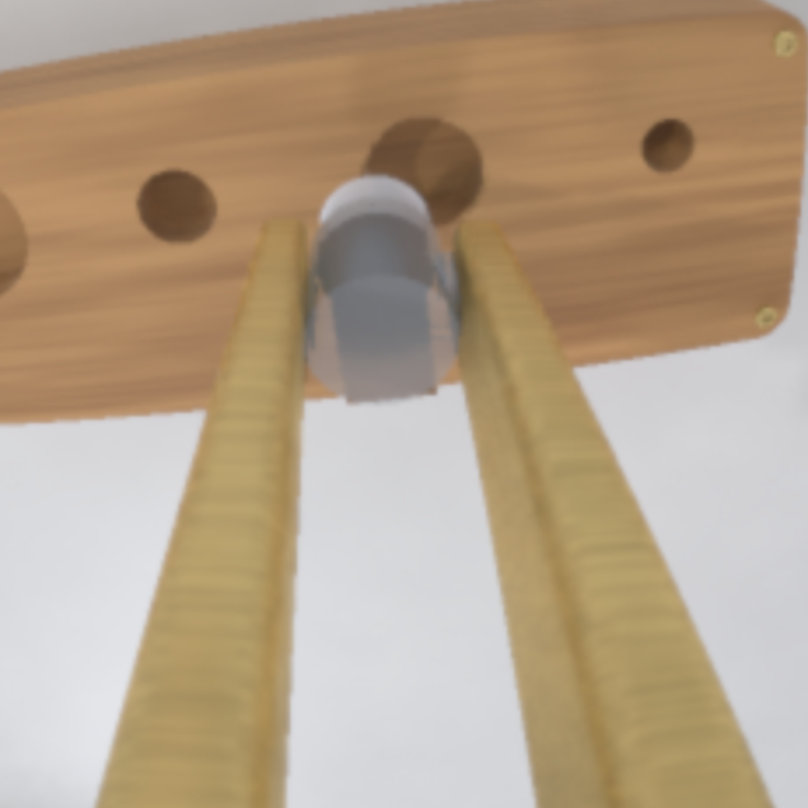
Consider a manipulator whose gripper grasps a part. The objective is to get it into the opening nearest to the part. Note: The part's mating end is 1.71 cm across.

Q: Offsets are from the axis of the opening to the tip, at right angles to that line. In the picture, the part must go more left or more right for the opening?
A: More right
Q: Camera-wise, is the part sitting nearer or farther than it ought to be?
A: farther
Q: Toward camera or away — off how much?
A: 3 mm away from the camera.
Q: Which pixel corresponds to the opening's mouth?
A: (425, 175)
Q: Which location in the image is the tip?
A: (374, 225)
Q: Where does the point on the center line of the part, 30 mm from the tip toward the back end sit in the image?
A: (380, 329)
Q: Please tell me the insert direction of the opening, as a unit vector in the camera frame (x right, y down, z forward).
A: [0.02, -0.43, 0.90]
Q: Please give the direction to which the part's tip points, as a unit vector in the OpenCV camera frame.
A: [0.02, -0.43, 0.90]
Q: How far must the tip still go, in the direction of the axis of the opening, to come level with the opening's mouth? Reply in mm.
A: 10 mm
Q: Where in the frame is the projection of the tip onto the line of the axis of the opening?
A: (430, 200)
